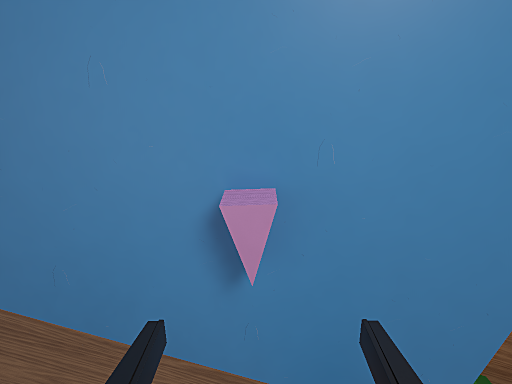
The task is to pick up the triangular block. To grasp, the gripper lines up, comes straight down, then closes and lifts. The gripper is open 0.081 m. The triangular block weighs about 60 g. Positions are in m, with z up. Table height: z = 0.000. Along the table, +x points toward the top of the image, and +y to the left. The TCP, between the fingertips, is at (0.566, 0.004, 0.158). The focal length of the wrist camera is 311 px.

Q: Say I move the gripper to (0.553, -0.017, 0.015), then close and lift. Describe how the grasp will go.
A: A finger hits the triangular block on the way in.

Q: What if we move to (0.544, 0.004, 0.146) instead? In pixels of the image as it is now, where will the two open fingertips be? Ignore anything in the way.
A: (177, 350) and (347, 350)

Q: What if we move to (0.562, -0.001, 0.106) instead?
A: (199, 272) and (339, 271)
